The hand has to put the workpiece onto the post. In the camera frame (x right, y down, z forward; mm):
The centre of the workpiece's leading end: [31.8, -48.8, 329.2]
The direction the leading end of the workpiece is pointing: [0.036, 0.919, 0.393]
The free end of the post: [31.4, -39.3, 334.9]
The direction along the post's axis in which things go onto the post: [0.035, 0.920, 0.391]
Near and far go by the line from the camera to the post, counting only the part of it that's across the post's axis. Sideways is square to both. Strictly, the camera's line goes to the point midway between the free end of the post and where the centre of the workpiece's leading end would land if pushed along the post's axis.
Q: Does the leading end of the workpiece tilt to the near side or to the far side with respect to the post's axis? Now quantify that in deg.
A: Far side, 0.1 deg
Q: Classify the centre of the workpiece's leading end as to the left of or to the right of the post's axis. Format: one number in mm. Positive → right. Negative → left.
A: 0.9
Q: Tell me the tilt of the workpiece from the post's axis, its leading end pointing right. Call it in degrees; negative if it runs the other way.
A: 0.1
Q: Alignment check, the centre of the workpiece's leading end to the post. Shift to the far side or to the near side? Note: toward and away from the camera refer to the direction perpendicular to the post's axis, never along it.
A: Far side
